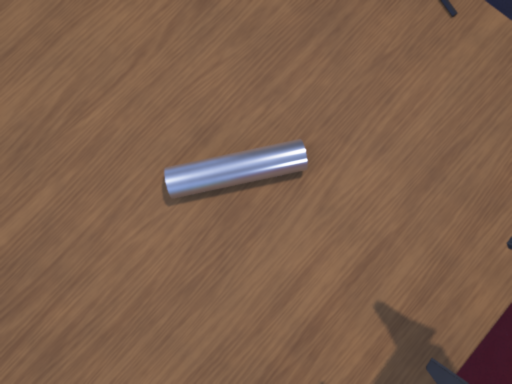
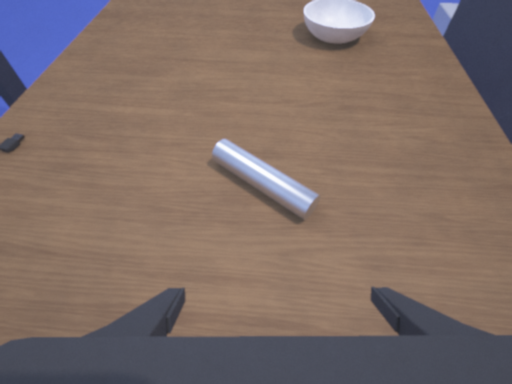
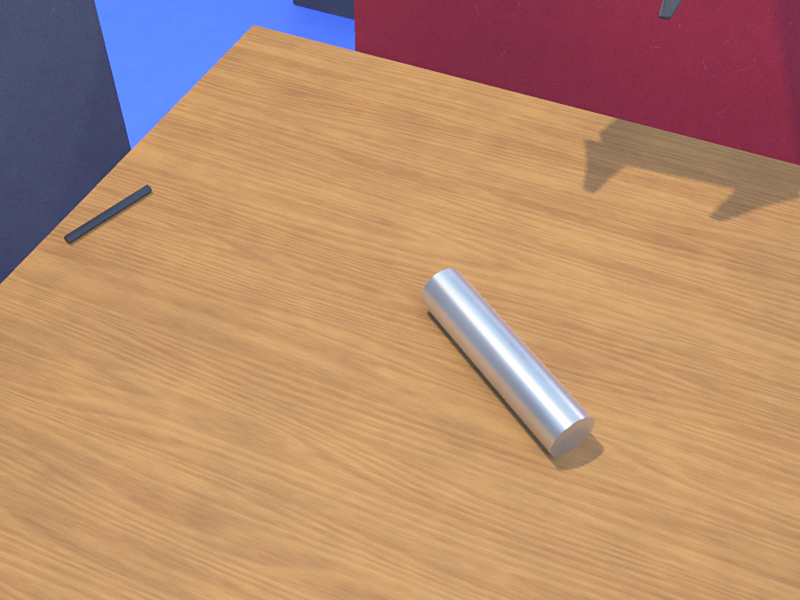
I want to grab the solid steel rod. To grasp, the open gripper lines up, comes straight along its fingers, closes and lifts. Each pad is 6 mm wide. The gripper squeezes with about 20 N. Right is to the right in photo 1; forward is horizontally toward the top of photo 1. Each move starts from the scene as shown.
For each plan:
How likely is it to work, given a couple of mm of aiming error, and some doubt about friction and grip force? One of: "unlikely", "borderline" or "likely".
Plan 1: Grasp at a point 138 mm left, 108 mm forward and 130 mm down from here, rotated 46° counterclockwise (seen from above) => borderline
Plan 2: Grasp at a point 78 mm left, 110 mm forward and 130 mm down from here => unlikely
